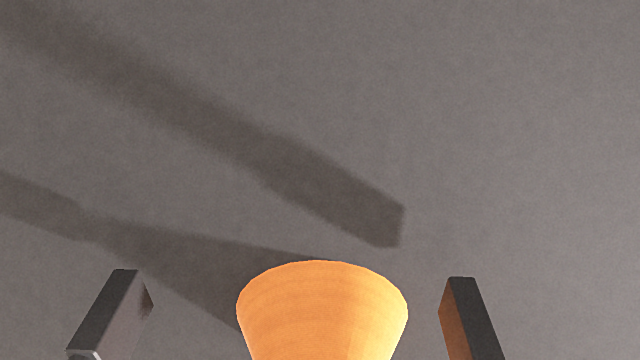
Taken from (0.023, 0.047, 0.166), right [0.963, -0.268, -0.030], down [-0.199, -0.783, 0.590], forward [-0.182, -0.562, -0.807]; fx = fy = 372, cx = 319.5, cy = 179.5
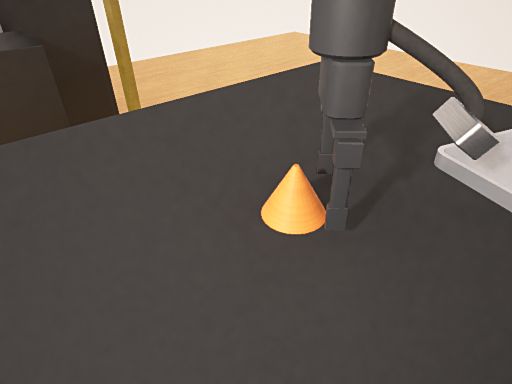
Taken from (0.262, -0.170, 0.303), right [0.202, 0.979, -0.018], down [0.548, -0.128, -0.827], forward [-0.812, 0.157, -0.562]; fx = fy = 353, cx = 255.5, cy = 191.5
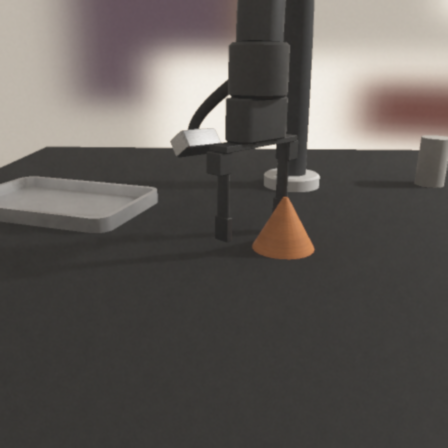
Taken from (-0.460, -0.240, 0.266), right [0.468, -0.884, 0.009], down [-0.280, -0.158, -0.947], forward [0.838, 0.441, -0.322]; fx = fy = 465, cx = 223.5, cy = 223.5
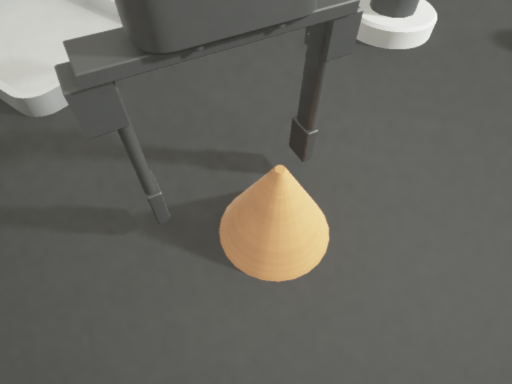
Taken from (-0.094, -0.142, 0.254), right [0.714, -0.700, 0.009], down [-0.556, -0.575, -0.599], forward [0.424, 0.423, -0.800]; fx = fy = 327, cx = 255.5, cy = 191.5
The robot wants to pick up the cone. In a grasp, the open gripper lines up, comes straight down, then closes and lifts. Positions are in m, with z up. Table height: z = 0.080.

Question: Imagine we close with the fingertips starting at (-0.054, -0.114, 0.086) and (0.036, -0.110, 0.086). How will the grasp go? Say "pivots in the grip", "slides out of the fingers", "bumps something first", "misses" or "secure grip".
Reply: slides out of the fingers
